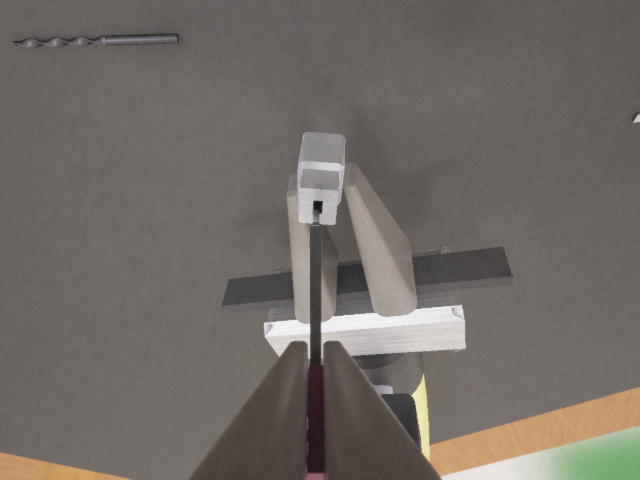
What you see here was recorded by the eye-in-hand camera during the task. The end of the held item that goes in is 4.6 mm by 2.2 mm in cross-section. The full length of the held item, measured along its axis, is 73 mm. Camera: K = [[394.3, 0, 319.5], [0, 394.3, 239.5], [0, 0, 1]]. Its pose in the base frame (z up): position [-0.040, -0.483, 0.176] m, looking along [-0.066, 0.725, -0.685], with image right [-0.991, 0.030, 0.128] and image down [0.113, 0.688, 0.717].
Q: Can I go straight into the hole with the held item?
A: Not yet. Swing the held item's tail end 4 degrees to the left, pivoting on its tip. Move the held item 3.0 mm toward the viewer. Then slide it straight in.
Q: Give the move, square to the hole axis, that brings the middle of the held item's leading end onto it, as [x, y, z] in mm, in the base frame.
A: [-0.7, -3.0, 0.1]
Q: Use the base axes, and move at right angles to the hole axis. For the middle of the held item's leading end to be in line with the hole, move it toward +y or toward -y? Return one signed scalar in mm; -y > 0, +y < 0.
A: 3.0
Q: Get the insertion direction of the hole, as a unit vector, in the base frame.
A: [-0.19, 0.01, -0.98]
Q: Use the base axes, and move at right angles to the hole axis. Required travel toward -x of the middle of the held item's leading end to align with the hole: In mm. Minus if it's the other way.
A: 0.7
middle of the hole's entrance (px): (317, 207)
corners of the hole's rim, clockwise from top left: (313, 200), (322, 201), (321, 213), (313, 212)
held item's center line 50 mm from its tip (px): (315, 363)
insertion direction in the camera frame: [0.06, -0.72, 0.69]
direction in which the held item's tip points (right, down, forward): [-0.01, -0.72, 0.69]
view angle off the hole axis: 41 degrees
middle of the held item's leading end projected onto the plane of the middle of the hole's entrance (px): (315, 214)
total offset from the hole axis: 3.0 mm
